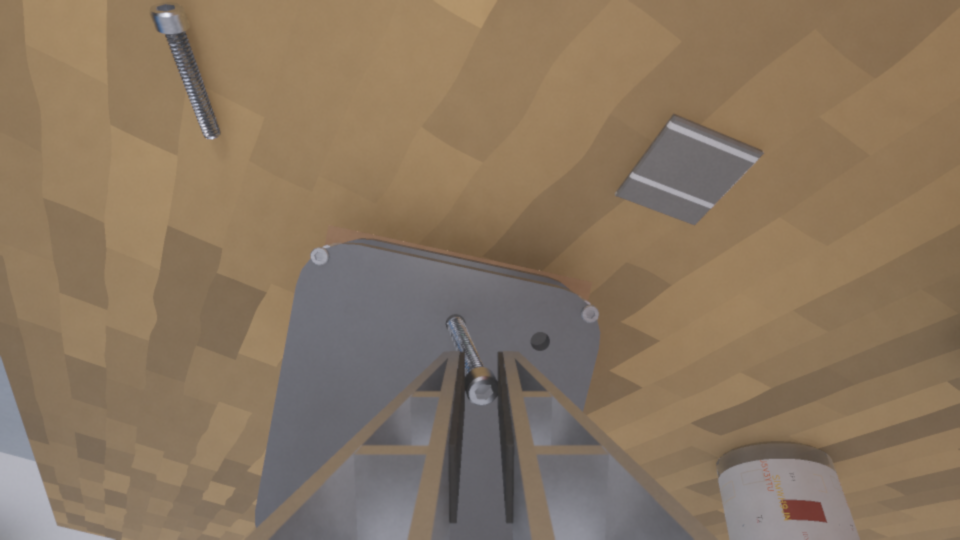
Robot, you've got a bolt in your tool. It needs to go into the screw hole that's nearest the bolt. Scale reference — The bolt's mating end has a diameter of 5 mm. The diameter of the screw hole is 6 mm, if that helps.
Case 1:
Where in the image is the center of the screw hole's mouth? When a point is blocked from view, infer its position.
[455, 323]

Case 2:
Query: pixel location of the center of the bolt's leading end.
[455, 324]

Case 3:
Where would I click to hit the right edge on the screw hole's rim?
[465, 323]

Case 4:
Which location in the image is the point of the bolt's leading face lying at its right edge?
[463, 323]

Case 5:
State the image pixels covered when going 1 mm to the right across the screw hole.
3.3

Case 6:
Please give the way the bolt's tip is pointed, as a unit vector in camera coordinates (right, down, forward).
[-0.23, -0.33, 0.92]

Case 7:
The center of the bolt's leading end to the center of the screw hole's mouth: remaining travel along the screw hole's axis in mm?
Unclear from nearly end-on: probably 0 to 13 mm. A look from the side would settle it.

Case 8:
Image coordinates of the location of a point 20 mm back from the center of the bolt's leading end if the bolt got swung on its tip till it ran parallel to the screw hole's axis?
[453, 342]

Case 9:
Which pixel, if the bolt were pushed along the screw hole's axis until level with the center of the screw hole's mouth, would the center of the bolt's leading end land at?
[455, 321]

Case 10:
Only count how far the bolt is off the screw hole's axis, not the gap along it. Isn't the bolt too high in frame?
Yes

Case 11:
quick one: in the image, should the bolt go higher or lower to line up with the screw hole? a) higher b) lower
b

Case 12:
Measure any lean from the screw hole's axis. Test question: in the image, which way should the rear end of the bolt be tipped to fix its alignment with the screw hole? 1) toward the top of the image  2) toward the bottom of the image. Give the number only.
1

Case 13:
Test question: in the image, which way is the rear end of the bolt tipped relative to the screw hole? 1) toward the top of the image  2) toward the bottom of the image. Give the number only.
2

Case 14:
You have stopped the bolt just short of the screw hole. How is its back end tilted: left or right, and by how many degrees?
Right, 12°
